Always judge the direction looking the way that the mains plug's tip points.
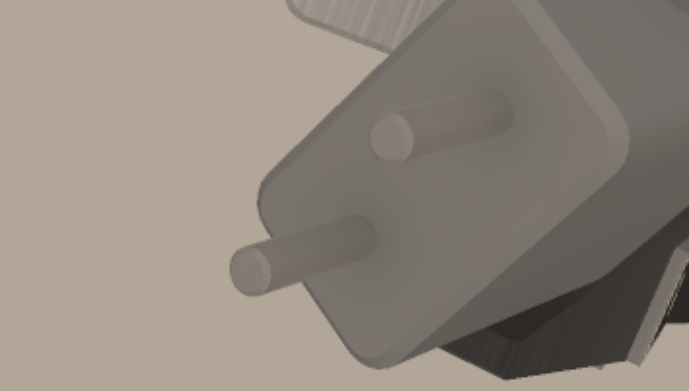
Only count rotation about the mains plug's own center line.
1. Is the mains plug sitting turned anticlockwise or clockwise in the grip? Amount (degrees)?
26 degrees anticlockwise
